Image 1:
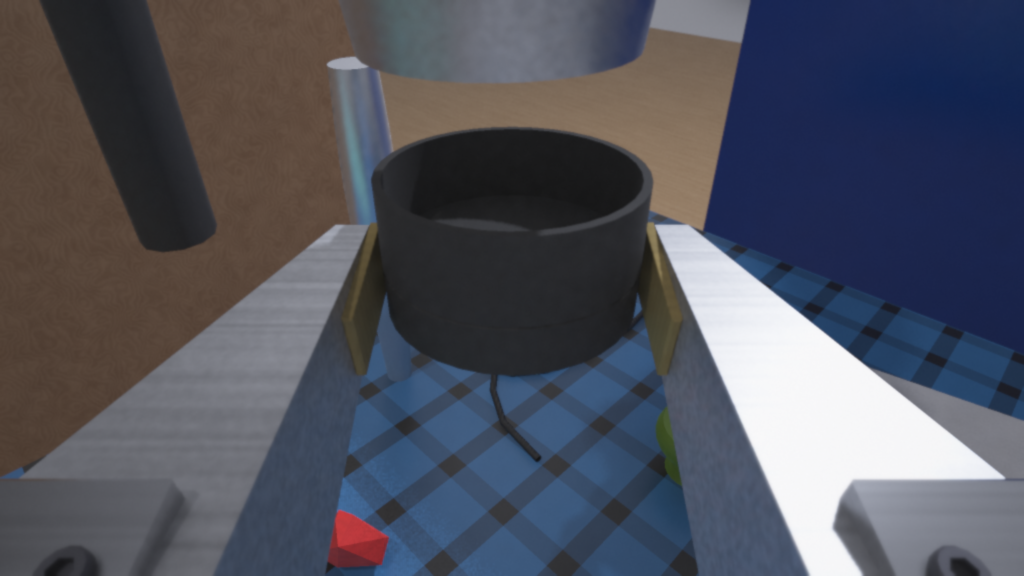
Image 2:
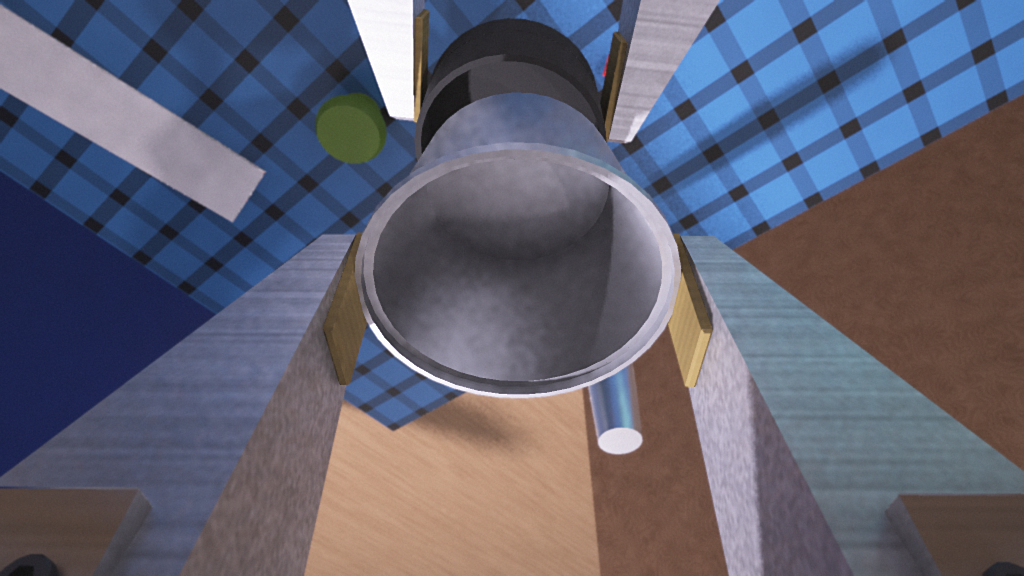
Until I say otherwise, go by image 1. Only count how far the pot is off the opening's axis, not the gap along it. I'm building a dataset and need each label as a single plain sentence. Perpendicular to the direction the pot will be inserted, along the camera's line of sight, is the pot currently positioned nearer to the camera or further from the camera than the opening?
It is positioned nearer to the camera.

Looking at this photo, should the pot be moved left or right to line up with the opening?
It should be moved right.
